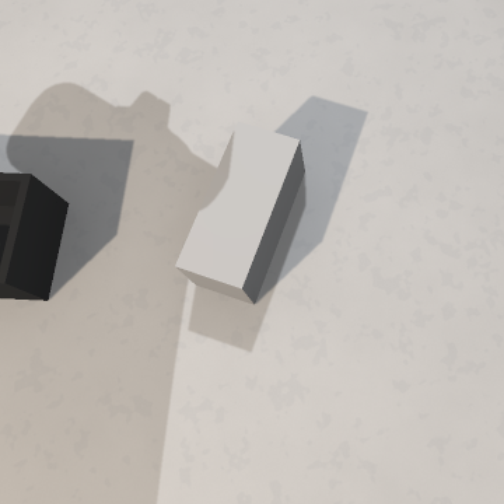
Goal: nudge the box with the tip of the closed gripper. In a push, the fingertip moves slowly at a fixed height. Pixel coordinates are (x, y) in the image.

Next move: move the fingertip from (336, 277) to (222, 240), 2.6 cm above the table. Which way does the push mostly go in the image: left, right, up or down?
left

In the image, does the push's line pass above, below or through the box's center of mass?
Below it

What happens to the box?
It slides, and turns clockwise by about 40° (seen from above).
